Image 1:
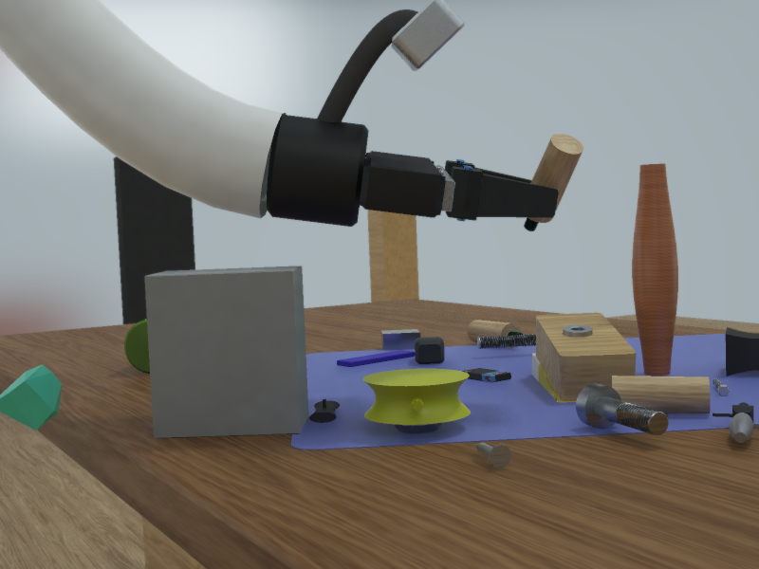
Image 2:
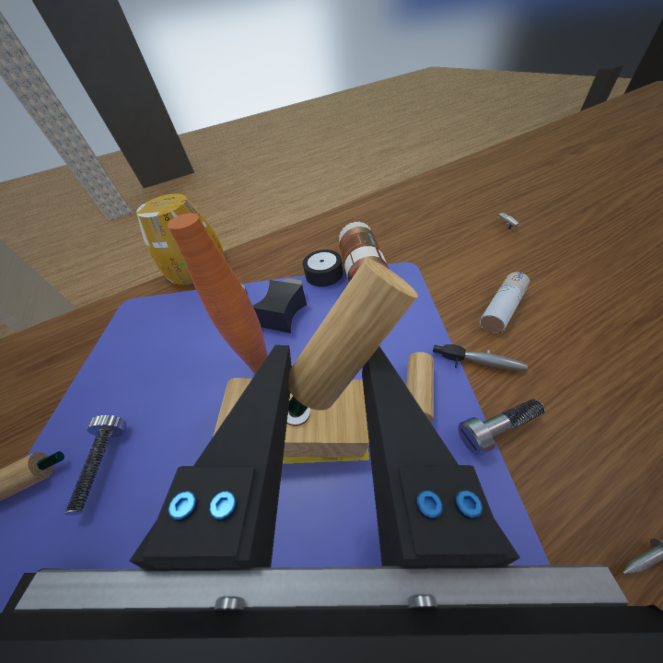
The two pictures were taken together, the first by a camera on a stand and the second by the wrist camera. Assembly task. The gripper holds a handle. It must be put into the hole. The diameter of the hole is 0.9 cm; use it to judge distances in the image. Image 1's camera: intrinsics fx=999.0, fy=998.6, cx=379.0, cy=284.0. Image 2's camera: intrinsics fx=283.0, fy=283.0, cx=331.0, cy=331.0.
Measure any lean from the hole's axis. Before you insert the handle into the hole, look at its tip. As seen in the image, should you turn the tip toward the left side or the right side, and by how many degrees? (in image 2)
The right side, 31.8 degrees

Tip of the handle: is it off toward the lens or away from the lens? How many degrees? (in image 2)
Toward the lens, 11.8°

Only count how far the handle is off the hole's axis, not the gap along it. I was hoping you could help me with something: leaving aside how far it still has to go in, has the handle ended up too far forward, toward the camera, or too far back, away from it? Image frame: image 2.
forward

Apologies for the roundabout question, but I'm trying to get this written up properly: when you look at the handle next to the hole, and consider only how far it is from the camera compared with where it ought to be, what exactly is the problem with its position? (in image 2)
It's too close to the camera

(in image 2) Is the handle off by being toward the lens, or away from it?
Toward the lens, 32.2 mm.
